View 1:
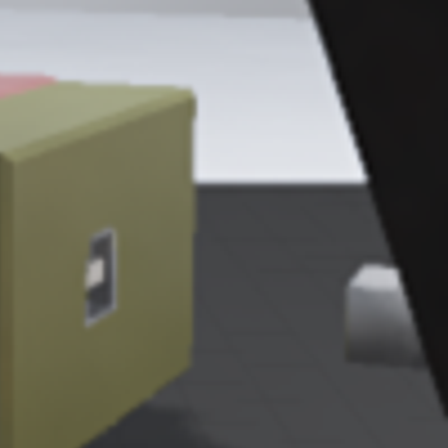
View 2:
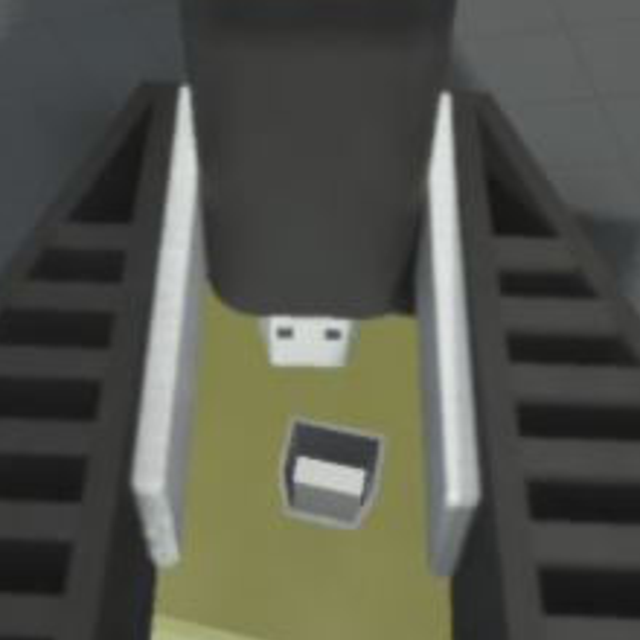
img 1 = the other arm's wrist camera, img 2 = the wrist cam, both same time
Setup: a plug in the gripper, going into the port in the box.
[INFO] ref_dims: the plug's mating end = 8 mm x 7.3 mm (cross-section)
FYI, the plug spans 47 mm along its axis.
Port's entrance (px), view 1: [101, 274]
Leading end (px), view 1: [354, 311]
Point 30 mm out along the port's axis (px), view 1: [401, 296]
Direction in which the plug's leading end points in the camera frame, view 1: [-0.94, -0.09, 0.33]
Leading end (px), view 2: [309, 320]
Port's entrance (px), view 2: [329, 472]
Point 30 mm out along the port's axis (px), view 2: [319, 321]
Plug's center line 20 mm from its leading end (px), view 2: [312, 186]
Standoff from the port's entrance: 25.3 mm
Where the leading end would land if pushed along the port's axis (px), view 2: [318, 446]
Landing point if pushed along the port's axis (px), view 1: [105, 293]

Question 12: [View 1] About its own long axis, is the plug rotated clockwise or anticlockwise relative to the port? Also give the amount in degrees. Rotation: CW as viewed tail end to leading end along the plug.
11° anticlockwise

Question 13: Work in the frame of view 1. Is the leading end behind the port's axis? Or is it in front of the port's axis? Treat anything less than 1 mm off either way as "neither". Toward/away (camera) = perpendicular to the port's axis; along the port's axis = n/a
Behind

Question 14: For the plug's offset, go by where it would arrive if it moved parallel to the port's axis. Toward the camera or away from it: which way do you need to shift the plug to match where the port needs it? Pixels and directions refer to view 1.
Toward
